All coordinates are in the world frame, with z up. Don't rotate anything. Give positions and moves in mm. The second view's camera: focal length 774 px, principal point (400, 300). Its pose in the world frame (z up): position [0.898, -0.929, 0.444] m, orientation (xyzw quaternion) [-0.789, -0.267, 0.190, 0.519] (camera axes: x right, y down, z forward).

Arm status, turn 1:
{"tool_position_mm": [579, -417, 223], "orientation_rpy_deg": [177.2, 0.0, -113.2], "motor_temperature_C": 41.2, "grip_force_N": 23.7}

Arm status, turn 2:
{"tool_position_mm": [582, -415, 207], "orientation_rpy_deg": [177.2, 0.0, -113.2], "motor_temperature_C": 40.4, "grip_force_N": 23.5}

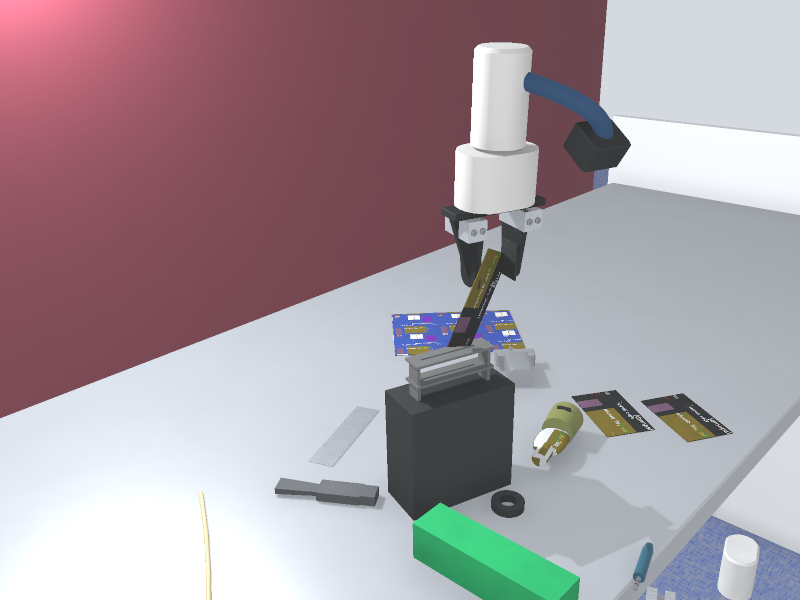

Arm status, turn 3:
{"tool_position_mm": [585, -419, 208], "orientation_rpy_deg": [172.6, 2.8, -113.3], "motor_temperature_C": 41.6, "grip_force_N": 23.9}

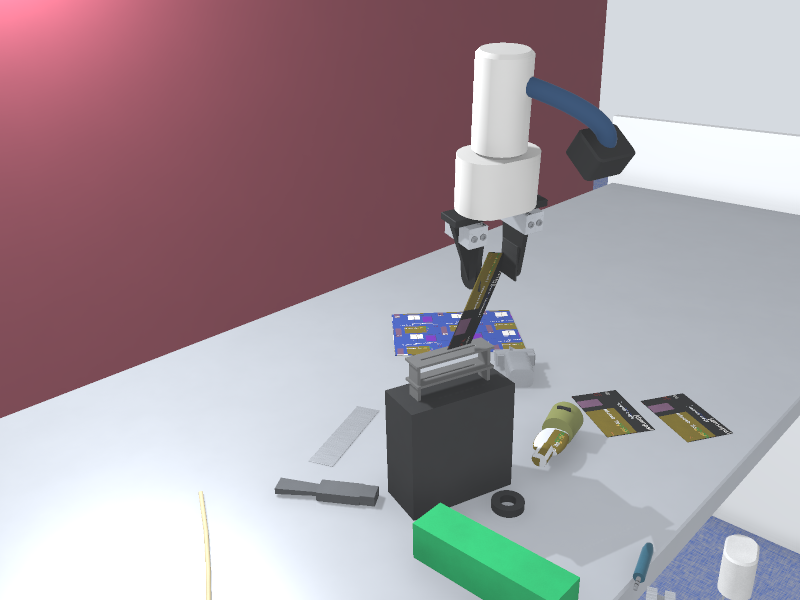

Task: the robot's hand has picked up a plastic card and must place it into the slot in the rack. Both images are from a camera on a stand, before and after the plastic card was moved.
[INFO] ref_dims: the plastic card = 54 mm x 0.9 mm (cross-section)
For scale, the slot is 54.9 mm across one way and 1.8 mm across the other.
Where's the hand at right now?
[585, -419, 208]
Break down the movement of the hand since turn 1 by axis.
[6, -2, -15]
